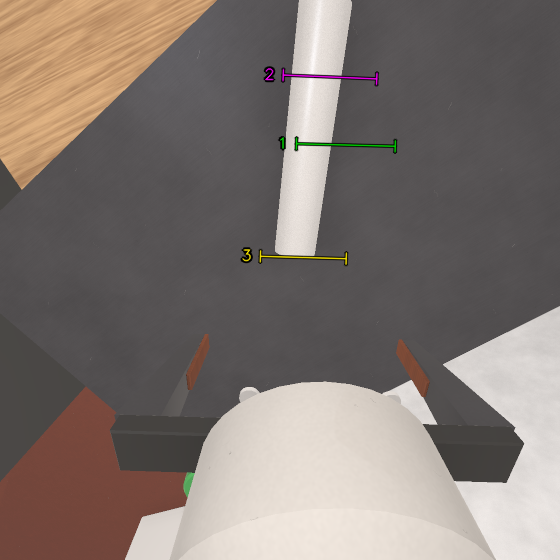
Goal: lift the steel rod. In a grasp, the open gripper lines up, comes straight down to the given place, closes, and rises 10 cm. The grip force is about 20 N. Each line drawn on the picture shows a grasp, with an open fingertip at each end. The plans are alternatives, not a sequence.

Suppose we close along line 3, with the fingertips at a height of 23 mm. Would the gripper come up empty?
Yes

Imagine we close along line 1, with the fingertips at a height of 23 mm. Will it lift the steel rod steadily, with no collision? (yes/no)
no
